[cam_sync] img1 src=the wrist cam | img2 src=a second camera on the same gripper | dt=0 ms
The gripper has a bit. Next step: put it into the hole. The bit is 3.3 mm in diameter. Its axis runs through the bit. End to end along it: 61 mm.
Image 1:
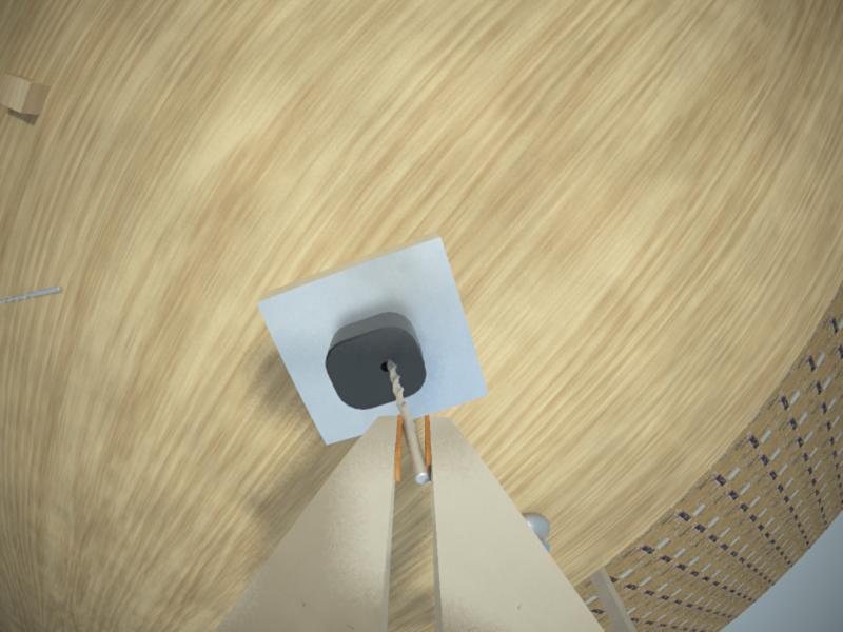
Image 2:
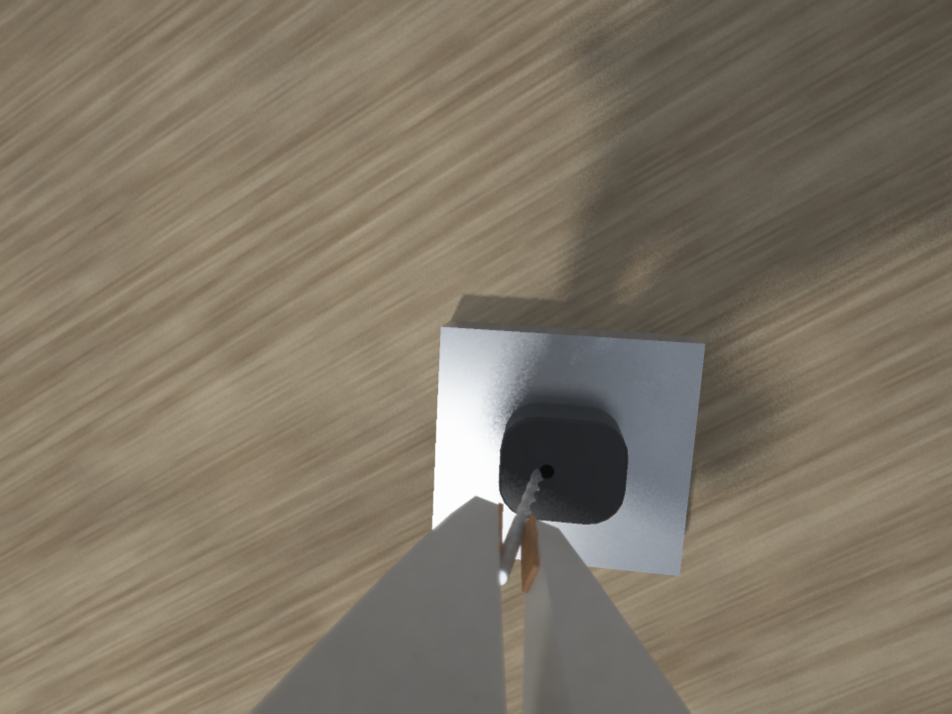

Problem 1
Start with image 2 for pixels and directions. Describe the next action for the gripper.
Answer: Tilt the bit's tail end 5 deg right and 2 deg away from the camera, pivoting on its leading end. Move the bit 2.3 mm right and 0.9 mm towards the camera. Then guide it straight in.

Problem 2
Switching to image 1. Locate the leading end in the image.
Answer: (391, 363)

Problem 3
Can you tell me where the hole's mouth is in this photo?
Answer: (386, 366)

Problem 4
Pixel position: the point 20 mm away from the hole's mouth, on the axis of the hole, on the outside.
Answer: (386, 394)

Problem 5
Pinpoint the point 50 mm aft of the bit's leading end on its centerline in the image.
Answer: (414, 450)

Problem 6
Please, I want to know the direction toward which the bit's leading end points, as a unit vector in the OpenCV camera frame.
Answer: [-0.17, -0.32, 0.93]

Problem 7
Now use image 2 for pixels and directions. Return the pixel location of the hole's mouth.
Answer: (546, 471)

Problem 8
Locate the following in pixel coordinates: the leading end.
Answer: (538, 474)

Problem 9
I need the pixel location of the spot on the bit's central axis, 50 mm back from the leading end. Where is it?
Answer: (508, 551)

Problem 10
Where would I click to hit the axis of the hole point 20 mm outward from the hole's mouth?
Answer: (546, 500)

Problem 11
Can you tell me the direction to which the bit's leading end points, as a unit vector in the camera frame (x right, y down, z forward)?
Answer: [0.21, -0.11, 0.97]

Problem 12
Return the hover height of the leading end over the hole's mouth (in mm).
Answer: 0.3 mm

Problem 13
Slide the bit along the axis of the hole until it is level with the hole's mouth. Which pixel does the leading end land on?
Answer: (538, 474)

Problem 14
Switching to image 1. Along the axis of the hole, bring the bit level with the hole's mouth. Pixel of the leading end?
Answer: (391, 362)
